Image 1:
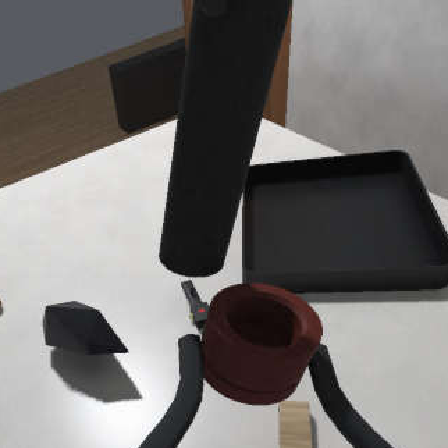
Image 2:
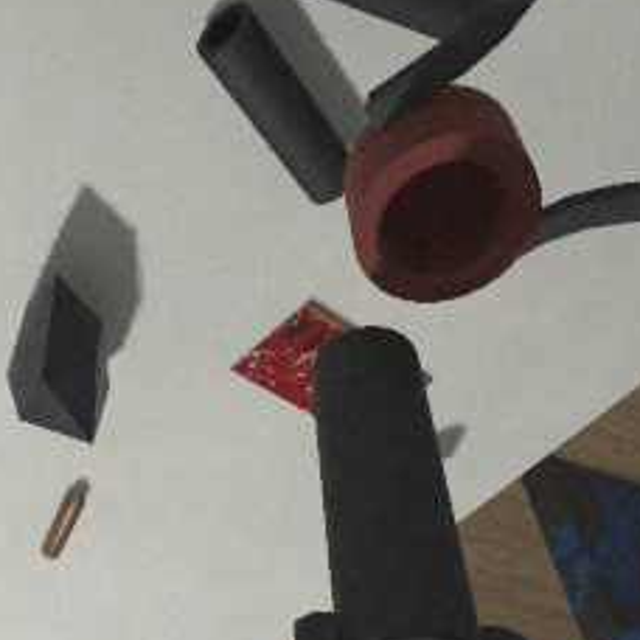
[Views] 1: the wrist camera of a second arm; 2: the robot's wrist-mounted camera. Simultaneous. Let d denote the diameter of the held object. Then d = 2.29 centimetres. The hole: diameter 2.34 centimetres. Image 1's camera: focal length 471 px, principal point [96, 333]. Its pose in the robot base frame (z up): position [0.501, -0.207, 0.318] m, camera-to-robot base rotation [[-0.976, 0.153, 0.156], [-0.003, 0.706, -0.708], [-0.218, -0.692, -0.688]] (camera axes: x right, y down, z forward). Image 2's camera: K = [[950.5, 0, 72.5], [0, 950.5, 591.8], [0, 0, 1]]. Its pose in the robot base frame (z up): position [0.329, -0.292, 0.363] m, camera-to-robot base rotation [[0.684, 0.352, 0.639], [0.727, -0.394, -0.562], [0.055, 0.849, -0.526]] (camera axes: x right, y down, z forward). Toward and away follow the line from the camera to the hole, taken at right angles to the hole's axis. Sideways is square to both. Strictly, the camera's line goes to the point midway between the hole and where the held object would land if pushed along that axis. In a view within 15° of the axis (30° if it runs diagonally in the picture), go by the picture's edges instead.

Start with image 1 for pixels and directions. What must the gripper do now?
Move the held object 27.8 mm right and 20.5 mm towards the camera. Then guide it straight in.
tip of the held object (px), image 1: [191, 257]
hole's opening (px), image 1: [264, 317]
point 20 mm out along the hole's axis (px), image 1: [283, 265]
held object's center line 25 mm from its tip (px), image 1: [204, 192]
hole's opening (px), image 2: [445, 223]
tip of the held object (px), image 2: [364, 371]
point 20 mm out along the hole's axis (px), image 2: [461, 277]
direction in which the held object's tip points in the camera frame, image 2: [0.11, -0.74, 0.66]
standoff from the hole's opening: 1.7 mm
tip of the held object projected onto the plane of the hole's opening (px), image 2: [363, 366]
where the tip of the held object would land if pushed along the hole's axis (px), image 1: [190, 261]
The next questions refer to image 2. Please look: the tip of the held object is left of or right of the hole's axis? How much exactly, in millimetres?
21.2 mm left
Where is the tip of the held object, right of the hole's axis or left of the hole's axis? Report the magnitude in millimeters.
21.2 mm left
